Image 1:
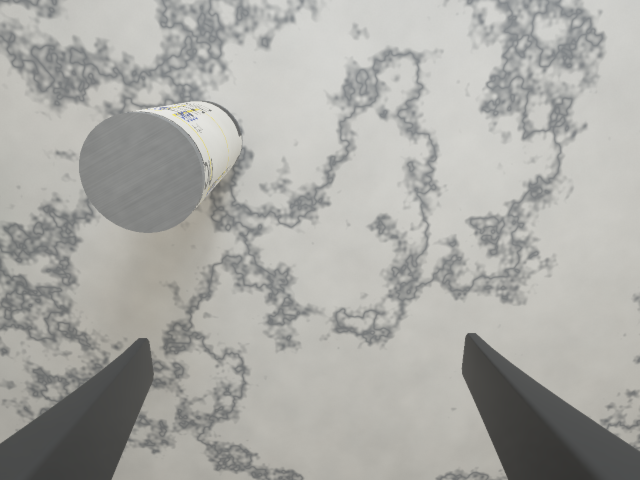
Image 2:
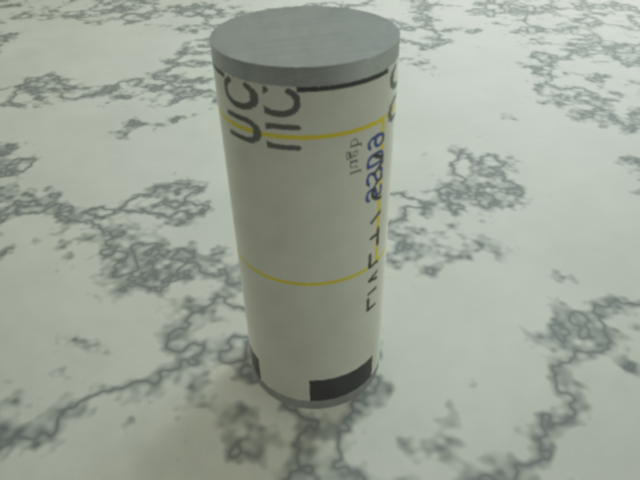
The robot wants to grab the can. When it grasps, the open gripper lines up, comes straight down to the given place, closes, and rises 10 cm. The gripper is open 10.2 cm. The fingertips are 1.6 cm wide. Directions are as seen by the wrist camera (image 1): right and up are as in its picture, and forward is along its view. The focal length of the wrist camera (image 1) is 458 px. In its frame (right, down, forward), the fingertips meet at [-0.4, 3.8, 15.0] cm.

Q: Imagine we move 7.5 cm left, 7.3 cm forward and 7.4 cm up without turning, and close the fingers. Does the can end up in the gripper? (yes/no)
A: yes
